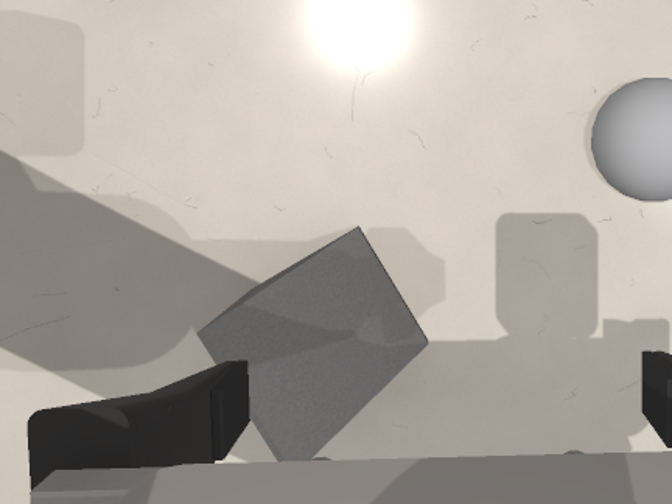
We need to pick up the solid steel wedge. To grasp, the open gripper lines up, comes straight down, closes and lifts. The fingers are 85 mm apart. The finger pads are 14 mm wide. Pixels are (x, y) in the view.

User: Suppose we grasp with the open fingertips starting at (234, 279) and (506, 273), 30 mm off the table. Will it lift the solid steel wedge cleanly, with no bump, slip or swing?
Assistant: No.
